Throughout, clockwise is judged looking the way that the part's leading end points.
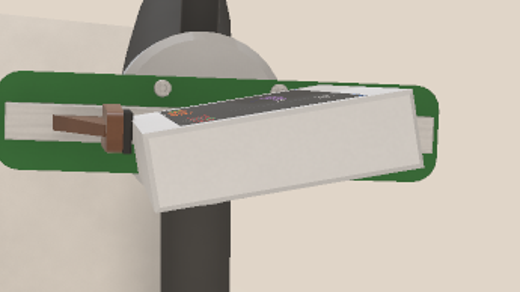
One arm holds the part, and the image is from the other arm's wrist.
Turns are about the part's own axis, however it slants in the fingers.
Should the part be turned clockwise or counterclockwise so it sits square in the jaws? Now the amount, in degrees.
11.4° counterclockwise
